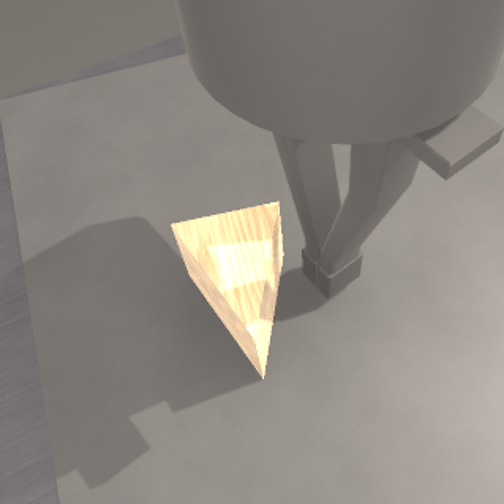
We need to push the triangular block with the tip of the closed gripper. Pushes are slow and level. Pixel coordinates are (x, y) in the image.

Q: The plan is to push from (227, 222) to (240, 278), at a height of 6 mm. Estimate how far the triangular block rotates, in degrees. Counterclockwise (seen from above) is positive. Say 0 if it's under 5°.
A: 0
